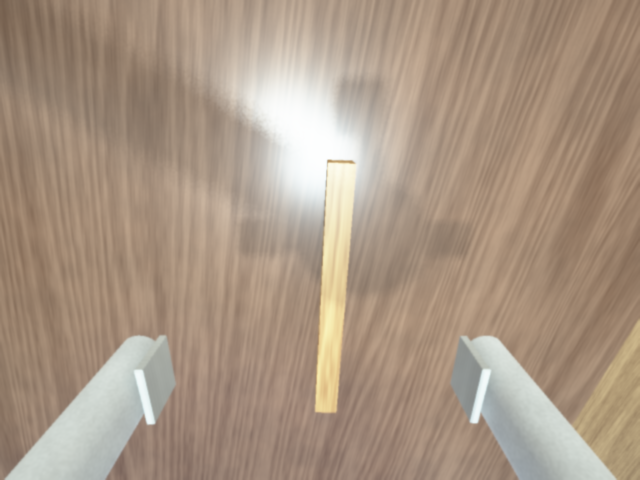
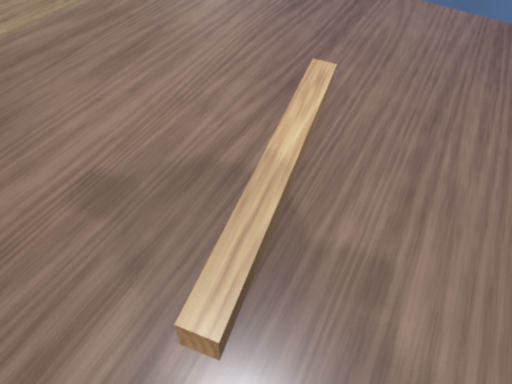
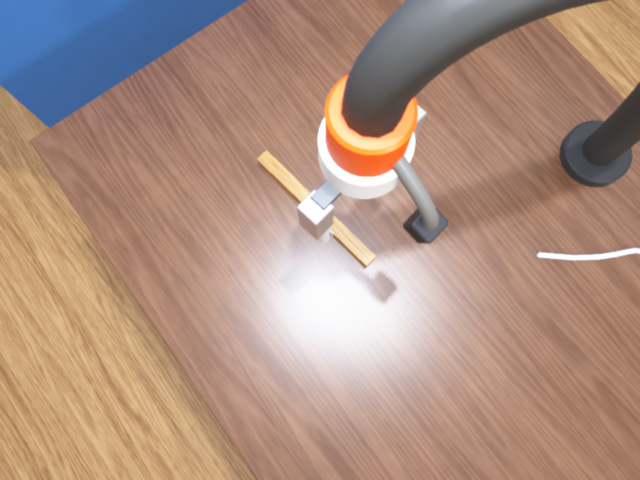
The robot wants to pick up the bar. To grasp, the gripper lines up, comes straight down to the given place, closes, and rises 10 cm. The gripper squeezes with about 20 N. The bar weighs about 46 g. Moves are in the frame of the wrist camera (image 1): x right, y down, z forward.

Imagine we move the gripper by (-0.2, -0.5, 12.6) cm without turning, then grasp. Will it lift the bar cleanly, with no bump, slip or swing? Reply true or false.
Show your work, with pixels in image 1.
Open fingertips: (250, 286) and (378, 287)
Their height above the table: 1.5 cm
Way in: clear.
The fingers overlap it by 0.7 cm from their tips.
Width at the pads: 1.8 cm
Once gripped, the pads press on it head-on.
Weight: about 46 g
Center of mass: (331, 299), 1.3 cm horizontally from the middle of where it's gripped
The pads can hold that.
Answer: true

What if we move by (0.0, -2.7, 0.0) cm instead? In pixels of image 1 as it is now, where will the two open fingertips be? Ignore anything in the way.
(171, 277) and (454, 277)

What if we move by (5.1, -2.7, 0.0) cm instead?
(329, 277) and (608, 278)
